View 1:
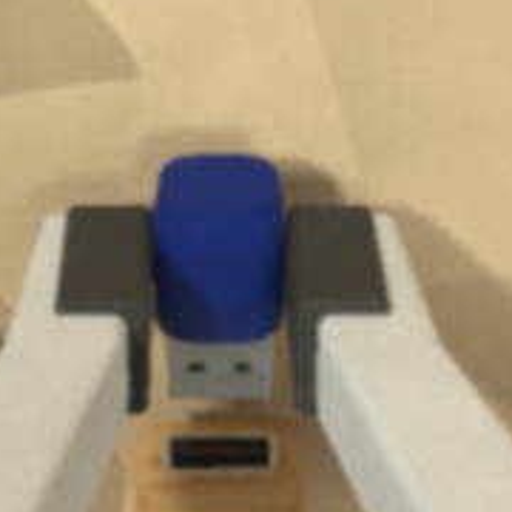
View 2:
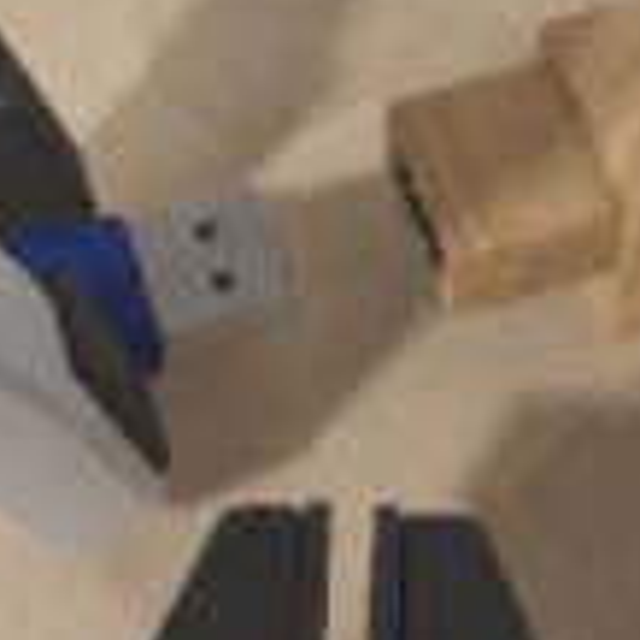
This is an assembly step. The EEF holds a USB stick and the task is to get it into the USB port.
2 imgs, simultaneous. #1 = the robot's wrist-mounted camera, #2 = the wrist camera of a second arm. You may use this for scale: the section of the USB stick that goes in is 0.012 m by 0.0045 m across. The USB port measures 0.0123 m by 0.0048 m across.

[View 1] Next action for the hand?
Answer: It's lined up and straight, so push it straight in.
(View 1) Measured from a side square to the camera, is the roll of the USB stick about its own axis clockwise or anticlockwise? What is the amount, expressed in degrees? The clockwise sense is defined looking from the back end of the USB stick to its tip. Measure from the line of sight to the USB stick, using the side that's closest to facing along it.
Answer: 1° anticlockwise
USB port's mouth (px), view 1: [219, 452]
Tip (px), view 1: [219, 384]
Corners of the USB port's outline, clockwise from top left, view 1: [169, 436], [269, 436], [270, 468], [169, 469]
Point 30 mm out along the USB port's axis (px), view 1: [219, 283]
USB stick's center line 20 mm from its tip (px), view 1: [219, 266]
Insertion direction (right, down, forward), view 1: [0.01, 0.80, 0.60]
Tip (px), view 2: [278, 252]
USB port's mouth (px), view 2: [417, 211]
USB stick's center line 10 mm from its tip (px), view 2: [165, 285]
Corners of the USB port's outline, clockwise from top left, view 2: [394, 140], [443, 252], [441, 283], [393, 172]
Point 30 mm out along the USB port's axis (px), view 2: [82, 308]
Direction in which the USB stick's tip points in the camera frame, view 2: [0.94, -0.24, 0.24]
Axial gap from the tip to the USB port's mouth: 0.013 m
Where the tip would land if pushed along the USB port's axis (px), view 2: [418, 211]
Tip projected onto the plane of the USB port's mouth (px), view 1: [219, 452]
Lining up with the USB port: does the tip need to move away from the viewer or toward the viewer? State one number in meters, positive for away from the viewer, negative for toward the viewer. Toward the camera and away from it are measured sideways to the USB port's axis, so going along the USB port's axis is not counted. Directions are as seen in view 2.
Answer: 0.000
